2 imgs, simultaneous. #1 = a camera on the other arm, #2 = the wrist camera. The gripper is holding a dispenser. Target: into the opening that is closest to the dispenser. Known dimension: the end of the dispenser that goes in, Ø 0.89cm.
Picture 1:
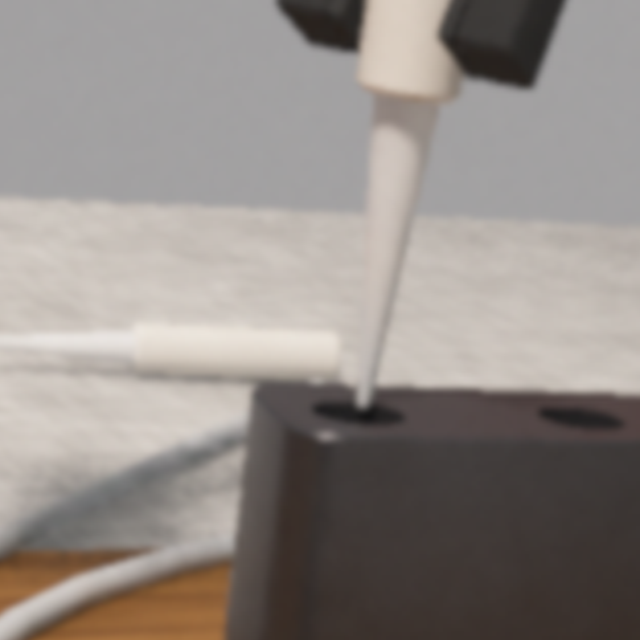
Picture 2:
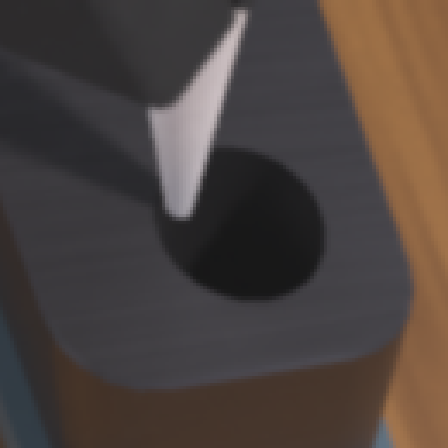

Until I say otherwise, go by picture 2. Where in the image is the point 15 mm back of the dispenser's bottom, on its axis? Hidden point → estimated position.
(182, 115)
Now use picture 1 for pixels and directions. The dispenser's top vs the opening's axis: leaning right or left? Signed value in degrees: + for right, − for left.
1
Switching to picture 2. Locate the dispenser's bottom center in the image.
(178, 206)
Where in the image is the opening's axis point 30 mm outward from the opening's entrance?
(255, 37)
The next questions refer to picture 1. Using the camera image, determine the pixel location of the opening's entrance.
(358, 413)
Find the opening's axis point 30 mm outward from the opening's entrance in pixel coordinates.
(385, 193)
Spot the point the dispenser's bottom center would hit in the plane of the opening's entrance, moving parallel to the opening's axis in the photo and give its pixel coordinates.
(363, 405)
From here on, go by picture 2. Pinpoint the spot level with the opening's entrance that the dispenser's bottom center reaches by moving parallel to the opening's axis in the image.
(178, 207)
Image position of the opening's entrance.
(241, 224)
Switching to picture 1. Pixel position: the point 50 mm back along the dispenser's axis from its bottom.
(415, 39)
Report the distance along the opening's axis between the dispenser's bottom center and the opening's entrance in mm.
0 mm
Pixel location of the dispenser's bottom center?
(363, 404)
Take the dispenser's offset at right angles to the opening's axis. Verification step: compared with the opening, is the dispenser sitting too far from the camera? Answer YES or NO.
YES
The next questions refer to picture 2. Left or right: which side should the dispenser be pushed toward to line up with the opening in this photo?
right
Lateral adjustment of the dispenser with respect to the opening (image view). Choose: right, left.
Right
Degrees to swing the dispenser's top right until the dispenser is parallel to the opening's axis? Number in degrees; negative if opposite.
-1
